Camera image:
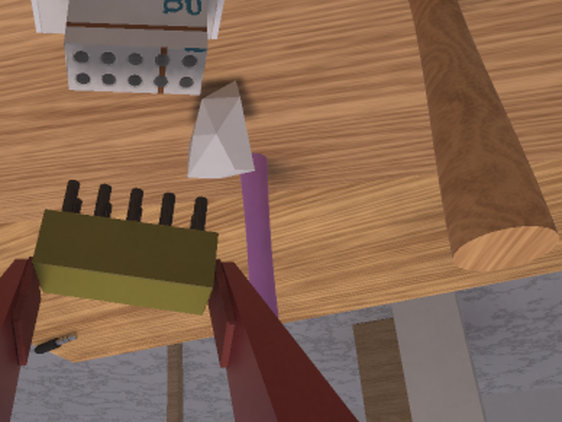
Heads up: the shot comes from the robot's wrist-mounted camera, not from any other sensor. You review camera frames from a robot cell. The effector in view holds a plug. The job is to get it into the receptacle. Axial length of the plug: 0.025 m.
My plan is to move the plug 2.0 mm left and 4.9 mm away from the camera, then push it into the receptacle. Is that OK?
No. Swing the plug's tail end 6 degrees right and 3 degrees toward the camera, pivoting on its leading end. Then make that move, and push it straight in.
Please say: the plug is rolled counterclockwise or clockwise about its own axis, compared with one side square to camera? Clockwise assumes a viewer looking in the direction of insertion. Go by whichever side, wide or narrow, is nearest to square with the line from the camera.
Counterclockwise
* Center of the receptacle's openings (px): (135, 71)
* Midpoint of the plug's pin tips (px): (137, 200)
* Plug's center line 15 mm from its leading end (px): (128, 252)
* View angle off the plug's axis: 58 degrees
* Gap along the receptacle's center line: 50.3 mm
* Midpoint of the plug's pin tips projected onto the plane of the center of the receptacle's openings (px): (142, 58)
